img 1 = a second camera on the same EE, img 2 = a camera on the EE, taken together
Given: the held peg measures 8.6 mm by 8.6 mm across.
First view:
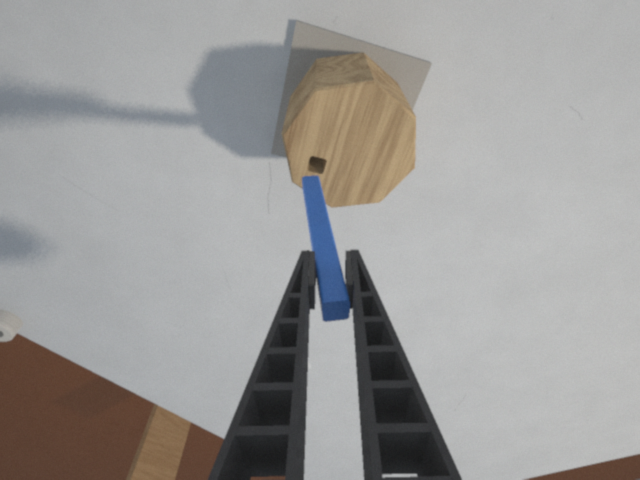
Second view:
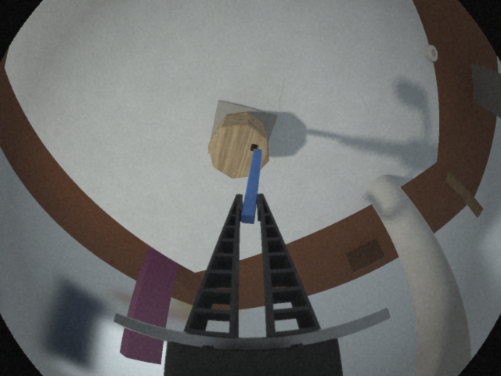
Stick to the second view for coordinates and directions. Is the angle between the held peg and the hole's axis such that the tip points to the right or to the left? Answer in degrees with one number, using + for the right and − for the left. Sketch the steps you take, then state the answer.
Tip at (257, 152)
50 mm back along its center line: (253, 183)
If it were straight, that would be at (261, 181)
The difference has a component of 8.0 px to the left
At about 1.26 px/mm, that's 8.0 / 1.26 = 6.3 mm
Its back end leans asin(6.3 / 50) = 7° that way, so its tip points to the right
Answer: +7

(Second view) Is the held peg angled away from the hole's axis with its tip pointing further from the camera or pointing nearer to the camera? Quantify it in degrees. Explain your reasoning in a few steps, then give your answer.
If it were straight, the held peg would be seen about 27° from end-on
It's seen about 30° from end-on
Its back end leans 30 - 27 = 3° further from the camera, so its tip points nearer to the camera
Answer: nearer, 3°

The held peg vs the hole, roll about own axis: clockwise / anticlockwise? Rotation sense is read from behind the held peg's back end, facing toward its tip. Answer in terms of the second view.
anticlockwise

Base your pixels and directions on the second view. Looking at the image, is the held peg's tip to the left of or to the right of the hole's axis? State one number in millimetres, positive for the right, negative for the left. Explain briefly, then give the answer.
Tip at (257, 152), hole at (254, 147)
Gap along the axis ≈ 15.8 mm
Pushed straight in, it lands at (257, 146)
Its miss has a component of 2.7 px to the right
Scale that way ≈ 0.9 px/mm
Offset = 2.7 / 0.9 = 3.0 mm
Answer: +3.0

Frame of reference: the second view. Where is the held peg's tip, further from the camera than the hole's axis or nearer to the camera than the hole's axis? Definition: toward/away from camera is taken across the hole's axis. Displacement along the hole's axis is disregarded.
nearer

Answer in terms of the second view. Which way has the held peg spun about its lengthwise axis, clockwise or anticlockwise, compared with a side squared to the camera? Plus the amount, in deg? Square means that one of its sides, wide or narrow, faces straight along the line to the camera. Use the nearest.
Unclear from this view: probably between 1° anticlockwise and 35° anticlockwise. I'd look again from closer, or from another side.
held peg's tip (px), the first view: (310, 183)
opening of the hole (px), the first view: (316, 165)
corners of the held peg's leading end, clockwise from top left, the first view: (301, 176), (319, 175), (319, 190), (302, 191)
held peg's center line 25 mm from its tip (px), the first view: (315, 209)
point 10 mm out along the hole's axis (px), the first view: (316, 174)
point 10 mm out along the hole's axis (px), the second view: (254, 151)
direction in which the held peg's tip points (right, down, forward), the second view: [0.11, -0.65, 0.75]
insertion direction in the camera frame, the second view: [-0.01, -0.62, 0.79]
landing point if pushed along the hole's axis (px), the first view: (311, 168)

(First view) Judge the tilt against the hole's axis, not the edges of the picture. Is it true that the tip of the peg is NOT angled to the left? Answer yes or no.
no
